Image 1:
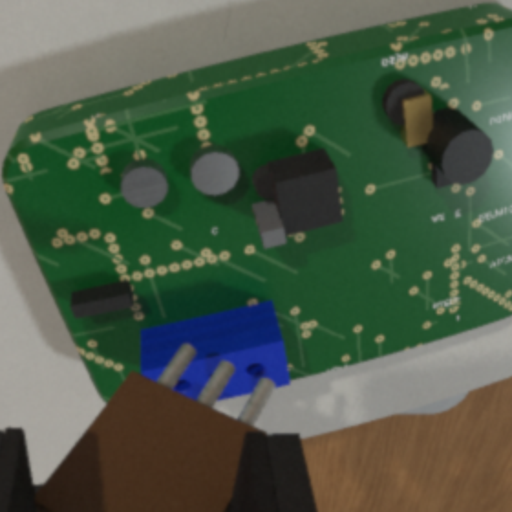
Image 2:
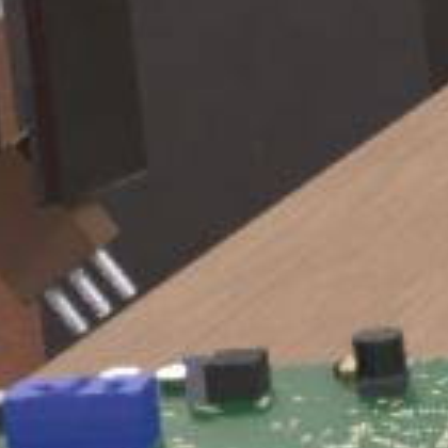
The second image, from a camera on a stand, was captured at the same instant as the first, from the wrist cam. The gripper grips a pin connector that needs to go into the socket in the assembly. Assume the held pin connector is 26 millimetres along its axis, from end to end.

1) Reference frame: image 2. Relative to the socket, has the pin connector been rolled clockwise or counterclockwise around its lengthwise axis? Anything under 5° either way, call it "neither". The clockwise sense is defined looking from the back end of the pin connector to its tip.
clockwise
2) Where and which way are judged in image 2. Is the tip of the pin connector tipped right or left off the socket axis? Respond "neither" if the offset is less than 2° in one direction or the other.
right
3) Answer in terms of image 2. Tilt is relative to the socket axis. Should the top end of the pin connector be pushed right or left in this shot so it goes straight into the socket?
Right.
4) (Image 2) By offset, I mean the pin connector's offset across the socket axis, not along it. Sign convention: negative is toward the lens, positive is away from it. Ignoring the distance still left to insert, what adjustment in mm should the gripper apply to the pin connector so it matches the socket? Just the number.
-8.4
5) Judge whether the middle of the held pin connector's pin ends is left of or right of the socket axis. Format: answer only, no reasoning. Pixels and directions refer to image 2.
right
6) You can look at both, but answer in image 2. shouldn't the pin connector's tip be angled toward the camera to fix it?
no
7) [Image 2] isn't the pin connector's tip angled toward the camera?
yes
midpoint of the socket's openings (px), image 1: (218, 379)
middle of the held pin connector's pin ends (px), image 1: (227, 366)
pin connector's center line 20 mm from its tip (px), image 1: (136, 506)
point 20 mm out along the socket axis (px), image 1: (234, 504)
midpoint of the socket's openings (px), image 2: (78, 385)
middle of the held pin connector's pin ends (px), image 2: (106, 313)
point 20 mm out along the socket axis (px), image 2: (60, 238)
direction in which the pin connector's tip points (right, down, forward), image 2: [0.63, 0.77, -0.07]
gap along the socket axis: 7.2 mm
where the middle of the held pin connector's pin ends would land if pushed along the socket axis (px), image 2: (113, 365)
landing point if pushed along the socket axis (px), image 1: (221, 325)
